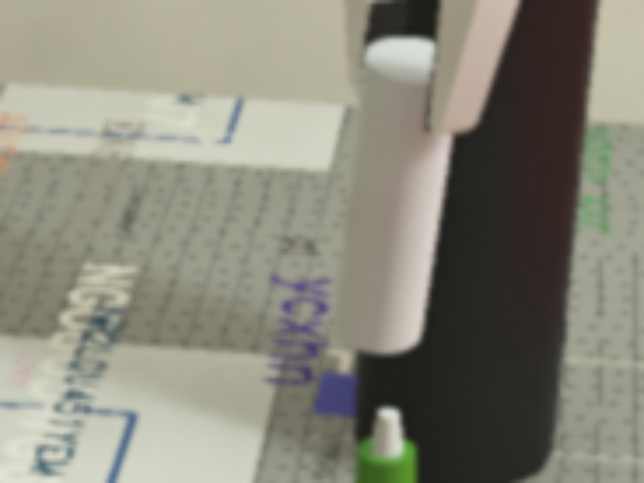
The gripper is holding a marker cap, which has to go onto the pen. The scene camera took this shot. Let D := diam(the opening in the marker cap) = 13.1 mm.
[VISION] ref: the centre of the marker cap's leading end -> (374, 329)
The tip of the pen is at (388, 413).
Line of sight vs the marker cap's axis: 59°
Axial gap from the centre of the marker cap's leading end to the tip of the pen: 16.3 mm
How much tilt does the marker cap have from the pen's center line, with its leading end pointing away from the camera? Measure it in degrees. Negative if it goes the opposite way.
6
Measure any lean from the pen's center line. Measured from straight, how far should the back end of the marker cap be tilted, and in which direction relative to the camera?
6°, away from the camera
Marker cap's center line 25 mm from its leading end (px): (391, 211)
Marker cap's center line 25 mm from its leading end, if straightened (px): (381, 205)
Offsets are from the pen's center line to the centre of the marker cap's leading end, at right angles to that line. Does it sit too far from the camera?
Yes.
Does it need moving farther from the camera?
No.
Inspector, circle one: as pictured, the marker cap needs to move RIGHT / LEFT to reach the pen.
Right
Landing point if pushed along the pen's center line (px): (370, 406)
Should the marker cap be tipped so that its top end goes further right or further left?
left
